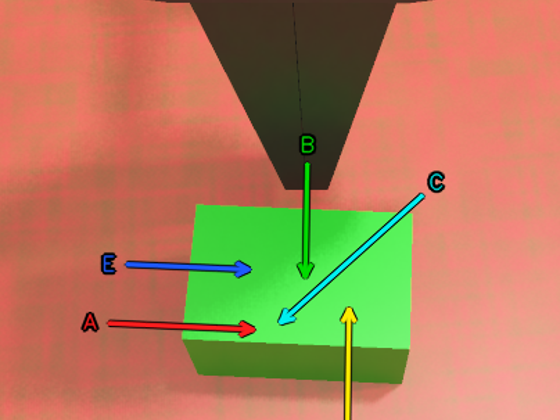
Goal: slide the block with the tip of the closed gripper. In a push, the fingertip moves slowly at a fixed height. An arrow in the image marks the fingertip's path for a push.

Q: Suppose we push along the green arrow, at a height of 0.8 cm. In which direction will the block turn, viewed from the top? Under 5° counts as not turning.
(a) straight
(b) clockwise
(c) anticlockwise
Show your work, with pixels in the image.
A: The push goes from (307, 164) to (305, 276).
In the image, it goes mostly down.
The center of mass is at (302, 296). Projected to the push's height, it's at (302, 306).
The push's line passes through the center of mass.
Pushing down, through the center of mass, slides it with almost no turn.
Answer: a
